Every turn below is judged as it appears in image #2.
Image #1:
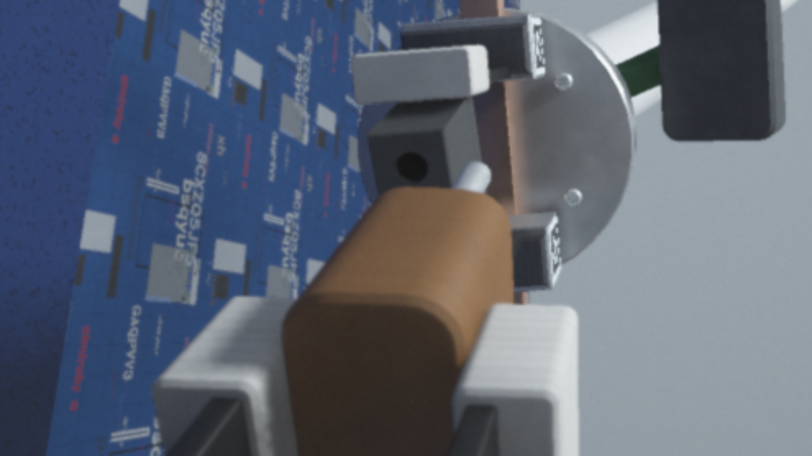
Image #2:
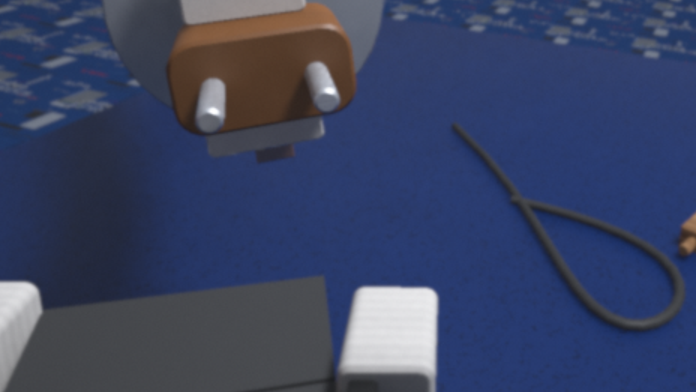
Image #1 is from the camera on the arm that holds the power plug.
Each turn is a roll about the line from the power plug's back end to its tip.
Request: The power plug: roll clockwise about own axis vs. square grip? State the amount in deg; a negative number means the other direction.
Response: 0

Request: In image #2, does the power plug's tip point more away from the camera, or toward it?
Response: toward
